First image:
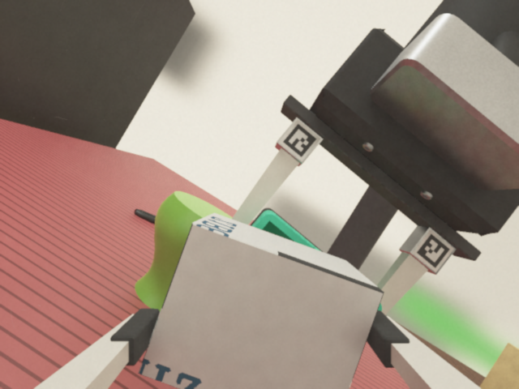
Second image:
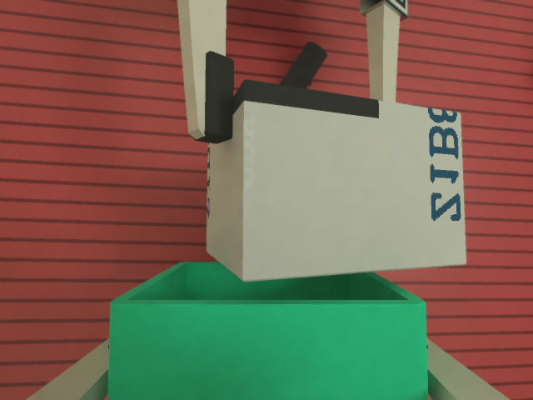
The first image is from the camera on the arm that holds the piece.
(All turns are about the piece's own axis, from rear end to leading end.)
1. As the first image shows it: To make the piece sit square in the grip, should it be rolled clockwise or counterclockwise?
counterclockwise
